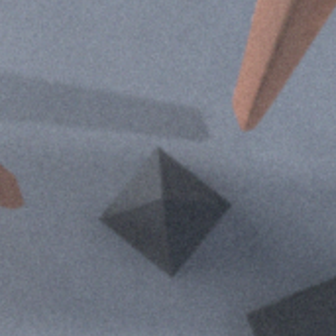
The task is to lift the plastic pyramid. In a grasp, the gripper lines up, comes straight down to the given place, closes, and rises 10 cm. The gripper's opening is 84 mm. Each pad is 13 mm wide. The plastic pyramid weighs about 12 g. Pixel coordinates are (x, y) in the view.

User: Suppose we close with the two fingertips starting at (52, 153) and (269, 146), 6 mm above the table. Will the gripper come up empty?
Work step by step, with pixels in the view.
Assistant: Way in: clear.
The fingers overlap it by 3 mm from their tips.
They meet a corner or a slope.
That's too steep for friction to hold.
Answer: Yes.
